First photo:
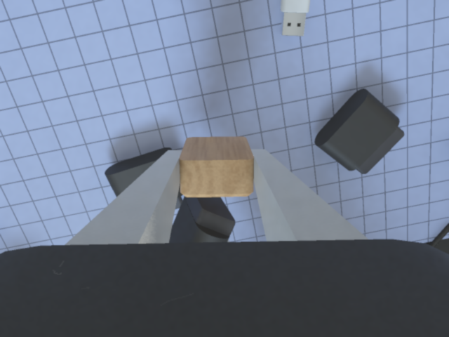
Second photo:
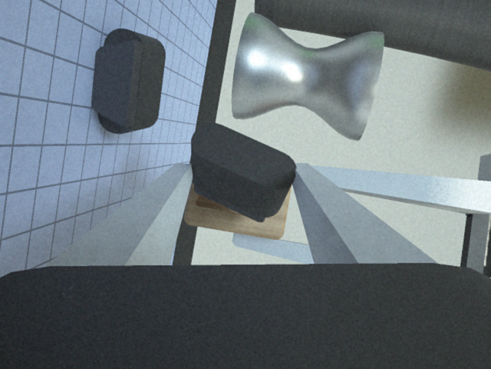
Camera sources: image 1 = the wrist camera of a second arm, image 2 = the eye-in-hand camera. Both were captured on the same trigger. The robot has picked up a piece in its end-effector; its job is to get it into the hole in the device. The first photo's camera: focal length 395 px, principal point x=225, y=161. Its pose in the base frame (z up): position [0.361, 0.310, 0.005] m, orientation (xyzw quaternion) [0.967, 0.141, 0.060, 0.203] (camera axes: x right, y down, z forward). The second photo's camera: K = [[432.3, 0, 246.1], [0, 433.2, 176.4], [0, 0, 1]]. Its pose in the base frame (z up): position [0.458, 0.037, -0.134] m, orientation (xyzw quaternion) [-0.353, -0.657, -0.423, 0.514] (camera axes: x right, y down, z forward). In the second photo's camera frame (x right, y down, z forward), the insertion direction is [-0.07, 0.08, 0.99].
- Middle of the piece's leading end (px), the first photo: x=211, y=201
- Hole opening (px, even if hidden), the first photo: x=211, y=178
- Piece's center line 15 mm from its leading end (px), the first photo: x=200, y=228
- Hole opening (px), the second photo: x=233, y=194
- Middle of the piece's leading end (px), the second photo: x=235, y=193
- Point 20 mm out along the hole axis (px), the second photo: x=235, y=193
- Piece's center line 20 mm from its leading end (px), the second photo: x=239, y=173
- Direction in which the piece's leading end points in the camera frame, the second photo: [-0.12, 0.46, 0.88]
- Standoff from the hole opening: 11.4 mm
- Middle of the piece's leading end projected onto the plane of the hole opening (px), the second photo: x=233, y=194
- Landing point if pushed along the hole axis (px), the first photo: x=211, y=178
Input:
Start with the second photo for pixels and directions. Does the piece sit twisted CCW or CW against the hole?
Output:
It sits twisted 16.6° CW.
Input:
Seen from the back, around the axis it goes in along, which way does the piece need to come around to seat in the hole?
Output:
Counterclockwise
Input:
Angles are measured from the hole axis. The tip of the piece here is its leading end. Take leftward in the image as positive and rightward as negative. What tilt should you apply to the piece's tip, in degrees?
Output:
-3.2°
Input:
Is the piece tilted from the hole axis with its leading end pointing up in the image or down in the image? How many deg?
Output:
22.9° down
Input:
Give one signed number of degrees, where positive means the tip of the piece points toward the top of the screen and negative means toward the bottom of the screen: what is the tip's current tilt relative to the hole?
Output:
-22.9
